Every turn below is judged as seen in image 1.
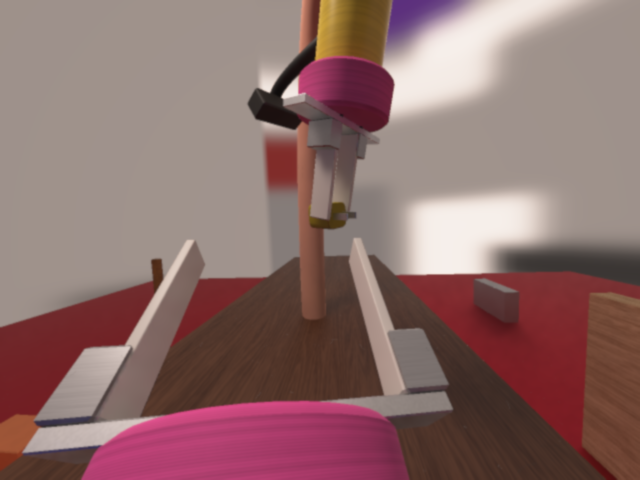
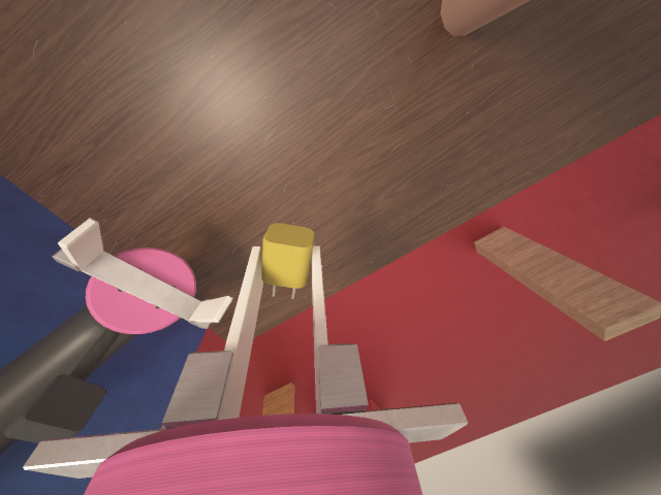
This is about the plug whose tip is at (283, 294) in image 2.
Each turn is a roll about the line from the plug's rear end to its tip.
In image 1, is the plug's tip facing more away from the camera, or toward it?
Toward
